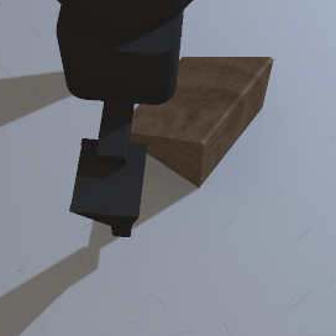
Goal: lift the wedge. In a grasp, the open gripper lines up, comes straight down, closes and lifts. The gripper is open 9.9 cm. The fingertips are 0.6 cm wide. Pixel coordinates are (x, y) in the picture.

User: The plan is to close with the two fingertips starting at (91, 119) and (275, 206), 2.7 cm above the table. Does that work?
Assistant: No
